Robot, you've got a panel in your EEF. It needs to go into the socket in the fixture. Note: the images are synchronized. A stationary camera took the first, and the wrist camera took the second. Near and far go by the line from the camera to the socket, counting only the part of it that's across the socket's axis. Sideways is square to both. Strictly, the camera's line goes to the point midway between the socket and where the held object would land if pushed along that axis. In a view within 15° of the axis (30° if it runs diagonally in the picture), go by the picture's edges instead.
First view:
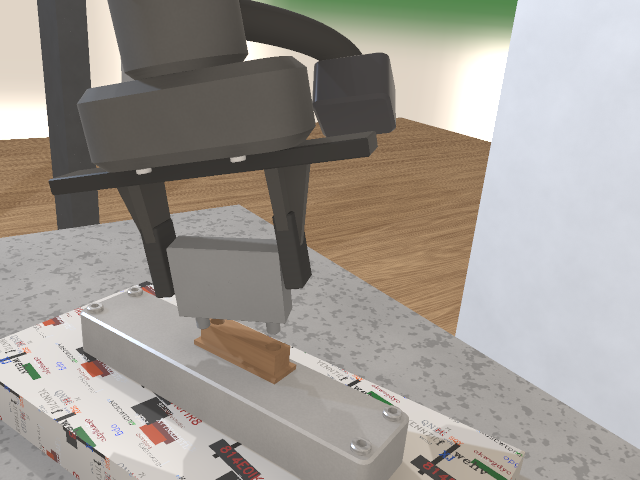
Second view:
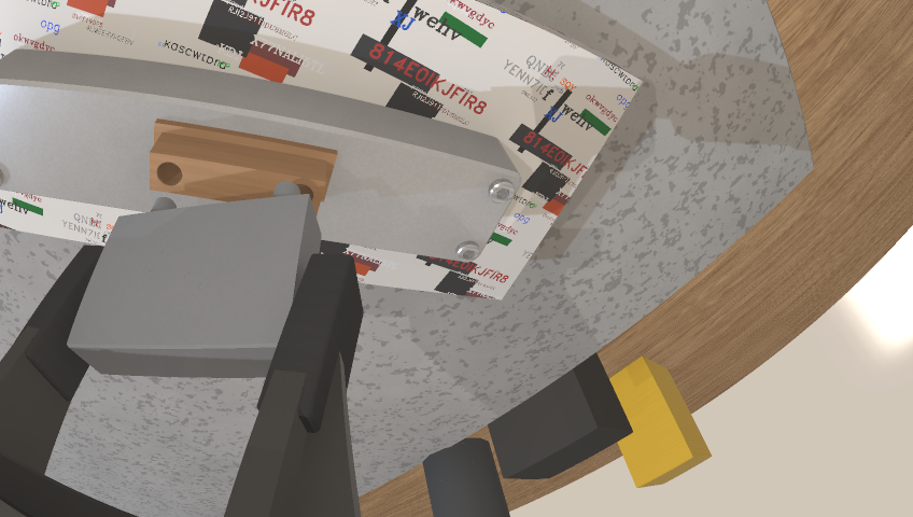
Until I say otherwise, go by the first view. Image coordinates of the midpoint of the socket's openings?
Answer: [244, 333]
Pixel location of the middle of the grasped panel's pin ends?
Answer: [238, 328]
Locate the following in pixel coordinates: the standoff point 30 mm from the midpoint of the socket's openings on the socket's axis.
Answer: [247, 262]
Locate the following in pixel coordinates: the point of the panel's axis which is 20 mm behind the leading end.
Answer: [232, 284]
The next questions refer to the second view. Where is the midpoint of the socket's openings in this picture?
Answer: [233, 184]
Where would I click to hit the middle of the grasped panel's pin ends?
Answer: [223, 196]
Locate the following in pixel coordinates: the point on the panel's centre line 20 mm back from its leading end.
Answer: [197, 275]
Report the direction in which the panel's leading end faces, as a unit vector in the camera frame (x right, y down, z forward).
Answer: [-0.11, -0.77, 0.62]
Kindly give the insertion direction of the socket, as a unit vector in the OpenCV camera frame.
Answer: [-0.22, -0.69, 0.69]
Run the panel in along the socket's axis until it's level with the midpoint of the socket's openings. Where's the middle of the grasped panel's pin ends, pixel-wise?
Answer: [225, 190]
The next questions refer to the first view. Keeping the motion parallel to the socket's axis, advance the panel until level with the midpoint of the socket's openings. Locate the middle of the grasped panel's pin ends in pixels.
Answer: [238, 333]
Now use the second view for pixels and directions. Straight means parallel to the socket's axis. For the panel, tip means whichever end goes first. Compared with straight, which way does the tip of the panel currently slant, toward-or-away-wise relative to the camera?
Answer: Toward the camera
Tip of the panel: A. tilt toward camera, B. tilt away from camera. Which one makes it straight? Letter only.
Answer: B
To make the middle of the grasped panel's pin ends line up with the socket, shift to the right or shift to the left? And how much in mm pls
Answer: 1.4 mm right
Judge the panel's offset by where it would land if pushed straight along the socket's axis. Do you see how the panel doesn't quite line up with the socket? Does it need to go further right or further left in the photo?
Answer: It needs to go further right.
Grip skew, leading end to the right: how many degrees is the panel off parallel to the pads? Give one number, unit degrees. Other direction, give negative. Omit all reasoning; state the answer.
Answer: -8
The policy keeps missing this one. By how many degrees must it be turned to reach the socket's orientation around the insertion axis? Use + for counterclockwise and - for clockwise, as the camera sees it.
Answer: -23°
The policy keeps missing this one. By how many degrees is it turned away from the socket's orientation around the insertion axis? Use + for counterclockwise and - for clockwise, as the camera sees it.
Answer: 23°
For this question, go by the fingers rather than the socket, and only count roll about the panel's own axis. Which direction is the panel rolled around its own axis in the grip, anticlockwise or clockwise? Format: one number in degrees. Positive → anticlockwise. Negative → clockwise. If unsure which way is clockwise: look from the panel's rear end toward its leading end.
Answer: 0
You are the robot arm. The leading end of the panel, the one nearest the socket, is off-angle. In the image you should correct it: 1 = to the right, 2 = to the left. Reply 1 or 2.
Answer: 2
